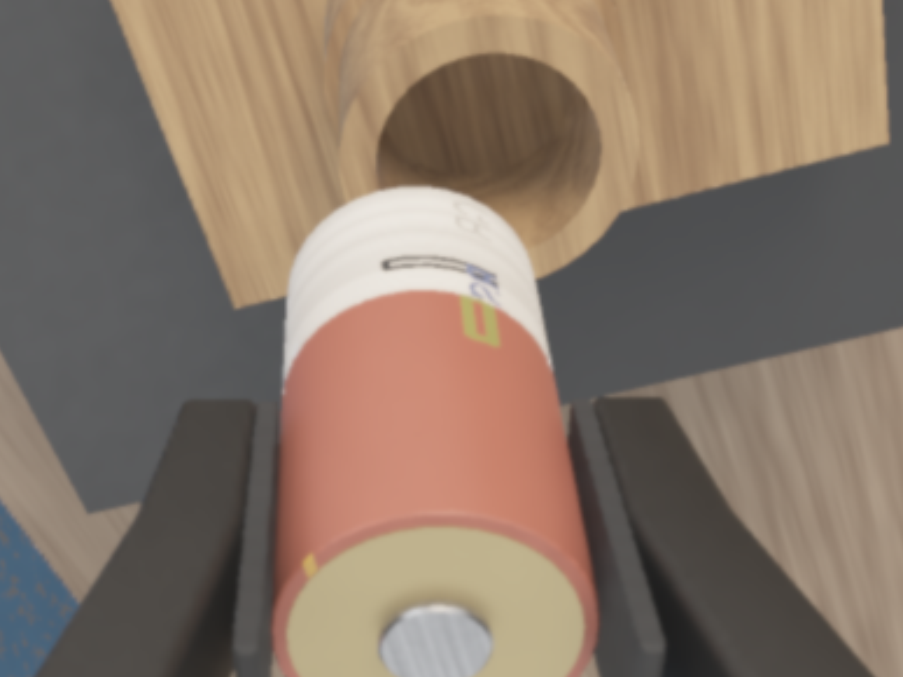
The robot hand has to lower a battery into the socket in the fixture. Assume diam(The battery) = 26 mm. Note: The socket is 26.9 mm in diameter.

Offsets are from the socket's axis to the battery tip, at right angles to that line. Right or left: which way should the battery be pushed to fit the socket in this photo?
It should be pushed to the right.

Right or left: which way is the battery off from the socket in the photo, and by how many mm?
Left, 10.4 mm

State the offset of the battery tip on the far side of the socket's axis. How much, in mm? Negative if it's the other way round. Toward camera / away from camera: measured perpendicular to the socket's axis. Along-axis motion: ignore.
+0.5

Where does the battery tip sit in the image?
(410, 296)

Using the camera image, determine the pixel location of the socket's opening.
(488, 161)

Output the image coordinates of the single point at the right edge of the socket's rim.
(601, 144)

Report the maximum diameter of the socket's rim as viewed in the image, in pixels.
228 px

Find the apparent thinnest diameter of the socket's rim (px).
202 px

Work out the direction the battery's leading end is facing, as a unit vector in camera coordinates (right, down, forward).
[0.00, -0.64, 0.77]

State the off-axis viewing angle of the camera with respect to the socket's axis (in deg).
28 degrees

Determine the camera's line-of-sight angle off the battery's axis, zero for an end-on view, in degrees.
32 degrees

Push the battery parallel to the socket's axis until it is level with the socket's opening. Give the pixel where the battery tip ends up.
(402, 177)
